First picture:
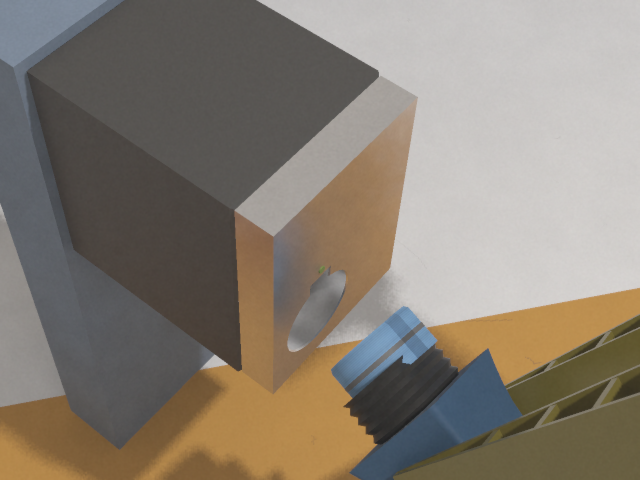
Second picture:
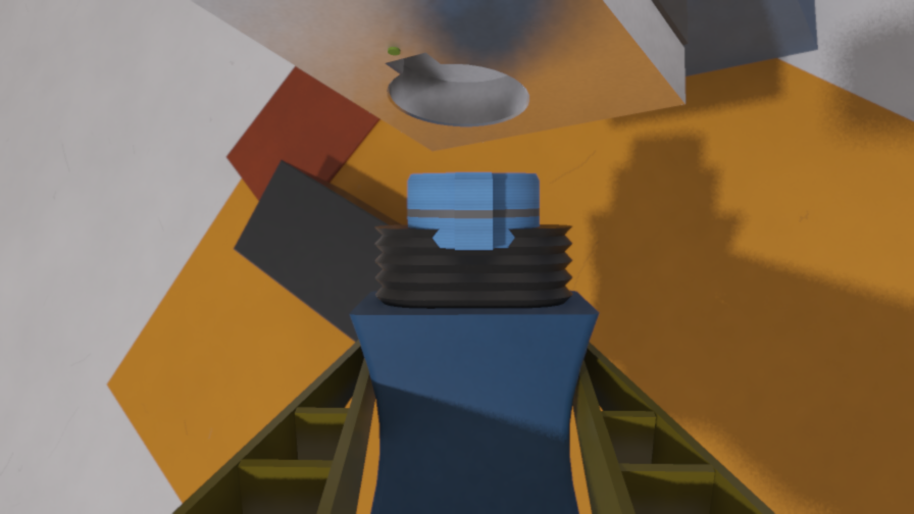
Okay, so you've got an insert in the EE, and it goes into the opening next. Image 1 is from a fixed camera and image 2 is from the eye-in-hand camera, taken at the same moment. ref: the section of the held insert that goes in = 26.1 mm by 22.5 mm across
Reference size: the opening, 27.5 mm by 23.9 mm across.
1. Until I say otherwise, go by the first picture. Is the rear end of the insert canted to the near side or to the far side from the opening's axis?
far side
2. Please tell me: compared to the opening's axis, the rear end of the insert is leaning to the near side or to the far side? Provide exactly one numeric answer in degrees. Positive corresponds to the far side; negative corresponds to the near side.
13
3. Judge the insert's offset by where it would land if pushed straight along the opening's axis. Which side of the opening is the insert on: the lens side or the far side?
the far side
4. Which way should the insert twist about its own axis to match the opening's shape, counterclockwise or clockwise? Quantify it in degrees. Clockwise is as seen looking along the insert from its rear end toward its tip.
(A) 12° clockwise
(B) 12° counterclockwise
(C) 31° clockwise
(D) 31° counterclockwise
D
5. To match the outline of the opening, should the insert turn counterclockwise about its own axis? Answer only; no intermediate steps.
yes
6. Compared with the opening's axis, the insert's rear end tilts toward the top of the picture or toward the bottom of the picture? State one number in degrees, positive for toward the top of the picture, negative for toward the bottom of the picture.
-15
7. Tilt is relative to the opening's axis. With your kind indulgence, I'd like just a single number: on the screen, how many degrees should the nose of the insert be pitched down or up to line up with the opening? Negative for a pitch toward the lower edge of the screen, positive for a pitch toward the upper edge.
-15°
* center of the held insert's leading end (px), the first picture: (363, 341)
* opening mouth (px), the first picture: (318, 311)
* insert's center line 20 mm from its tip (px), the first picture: (415, 403)
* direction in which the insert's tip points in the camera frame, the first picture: [-0.65, -0.75, 0.13]
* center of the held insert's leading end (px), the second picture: (473, 174)
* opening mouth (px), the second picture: (458, 97)
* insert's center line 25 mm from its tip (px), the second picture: (473, 319)
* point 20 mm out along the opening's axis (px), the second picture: (451, 208)
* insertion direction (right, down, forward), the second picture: [0.05, -0.96, 0.27]
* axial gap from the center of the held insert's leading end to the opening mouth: 13 mm
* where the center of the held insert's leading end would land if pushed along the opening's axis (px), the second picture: (476, 103)
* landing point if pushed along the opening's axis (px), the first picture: (322, 313)
